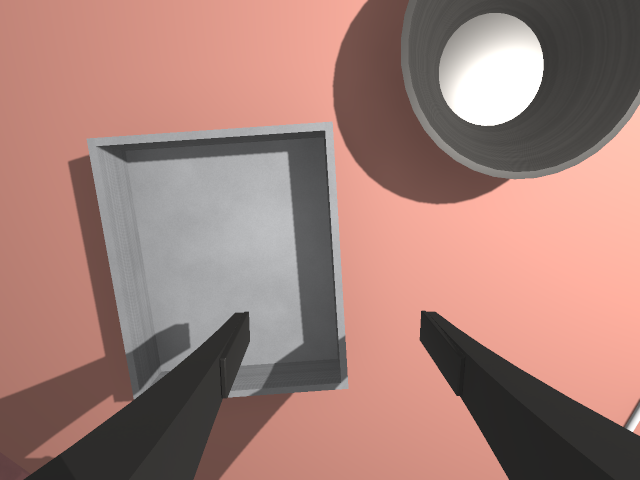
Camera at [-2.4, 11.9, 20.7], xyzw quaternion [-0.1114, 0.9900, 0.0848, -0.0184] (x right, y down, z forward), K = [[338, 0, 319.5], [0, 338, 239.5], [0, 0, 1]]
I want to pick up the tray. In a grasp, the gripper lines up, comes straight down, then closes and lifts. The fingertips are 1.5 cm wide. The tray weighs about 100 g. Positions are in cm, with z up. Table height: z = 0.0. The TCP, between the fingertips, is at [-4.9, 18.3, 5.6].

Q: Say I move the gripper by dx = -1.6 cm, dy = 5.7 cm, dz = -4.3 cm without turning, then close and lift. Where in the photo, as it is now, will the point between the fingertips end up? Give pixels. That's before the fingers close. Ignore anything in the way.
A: [334, 385]

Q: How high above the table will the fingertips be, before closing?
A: 1.3 cm

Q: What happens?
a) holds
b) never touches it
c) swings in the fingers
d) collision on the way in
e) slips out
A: d

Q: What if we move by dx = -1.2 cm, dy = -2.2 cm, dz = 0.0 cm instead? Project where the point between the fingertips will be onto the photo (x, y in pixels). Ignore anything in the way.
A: [371, 287]

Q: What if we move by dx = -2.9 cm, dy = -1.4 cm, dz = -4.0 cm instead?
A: [385, 285]
